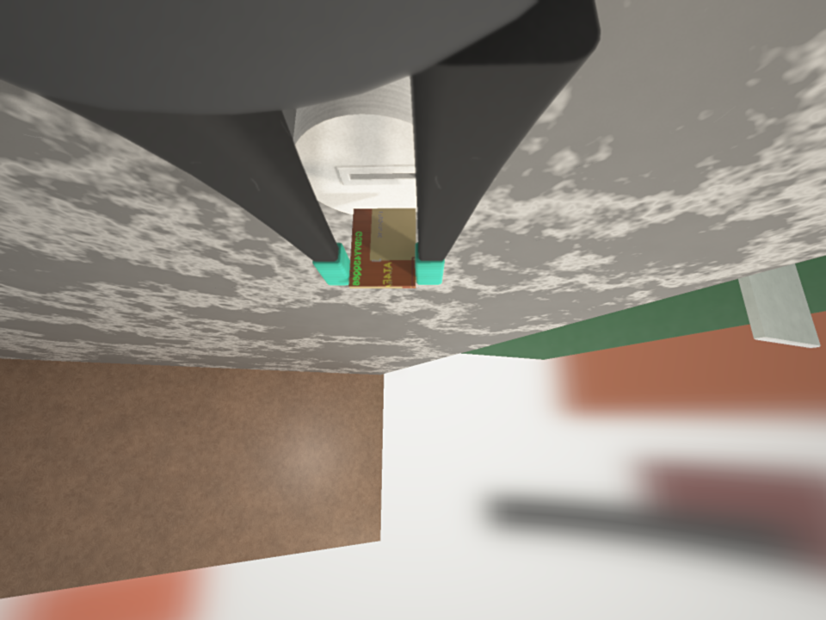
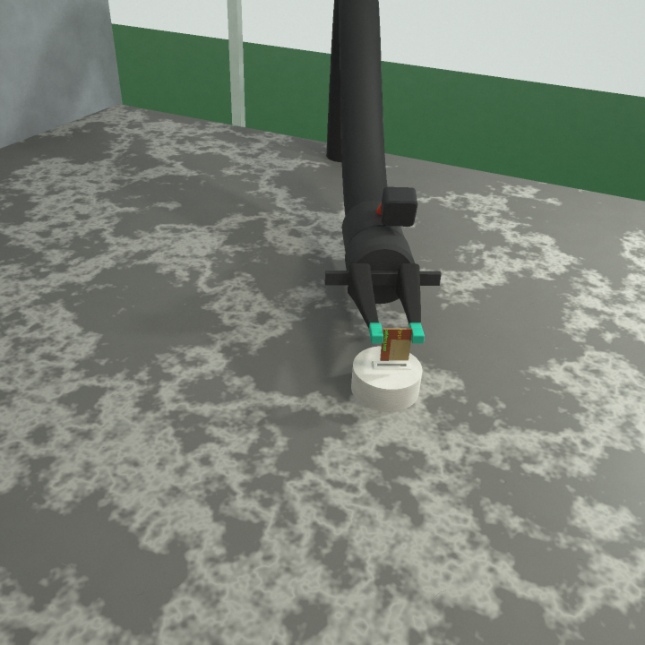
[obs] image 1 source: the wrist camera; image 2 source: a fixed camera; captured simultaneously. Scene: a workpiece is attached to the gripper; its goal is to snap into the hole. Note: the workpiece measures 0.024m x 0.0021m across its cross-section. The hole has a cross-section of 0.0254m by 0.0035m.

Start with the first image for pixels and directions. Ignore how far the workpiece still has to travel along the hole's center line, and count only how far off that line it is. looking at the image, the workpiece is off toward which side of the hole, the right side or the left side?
the right side

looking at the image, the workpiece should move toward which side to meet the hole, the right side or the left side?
the left side

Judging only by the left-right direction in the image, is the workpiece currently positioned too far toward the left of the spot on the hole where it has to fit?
No

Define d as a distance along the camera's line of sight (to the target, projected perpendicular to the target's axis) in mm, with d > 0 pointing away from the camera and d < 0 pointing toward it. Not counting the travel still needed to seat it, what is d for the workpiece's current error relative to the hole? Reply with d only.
6

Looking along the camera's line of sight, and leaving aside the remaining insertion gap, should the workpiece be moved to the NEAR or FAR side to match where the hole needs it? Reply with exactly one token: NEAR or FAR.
NEAR
